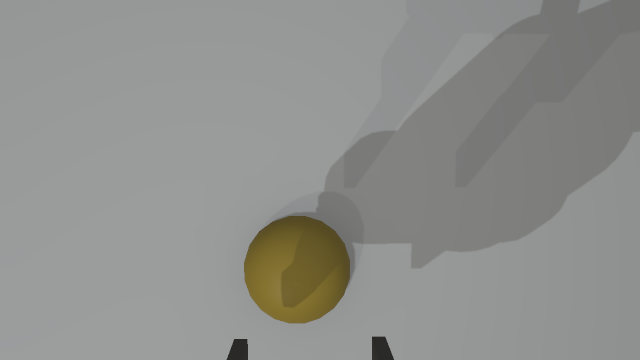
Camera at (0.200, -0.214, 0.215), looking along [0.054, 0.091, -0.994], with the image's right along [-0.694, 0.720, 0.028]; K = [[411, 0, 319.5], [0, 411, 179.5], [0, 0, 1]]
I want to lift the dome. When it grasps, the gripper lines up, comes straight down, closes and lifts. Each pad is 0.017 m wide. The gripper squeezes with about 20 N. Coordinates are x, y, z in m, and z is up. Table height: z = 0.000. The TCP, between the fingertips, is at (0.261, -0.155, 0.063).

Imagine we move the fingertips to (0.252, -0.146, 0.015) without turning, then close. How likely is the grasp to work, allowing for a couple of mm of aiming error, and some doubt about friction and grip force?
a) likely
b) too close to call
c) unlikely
c

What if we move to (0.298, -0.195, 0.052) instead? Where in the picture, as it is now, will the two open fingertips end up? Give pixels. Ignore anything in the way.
(118, 343) and (235, 341)

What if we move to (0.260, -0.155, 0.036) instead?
(258, 325) and (363, 323)

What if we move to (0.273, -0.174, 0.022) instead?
(213, 305) and (312, 304)
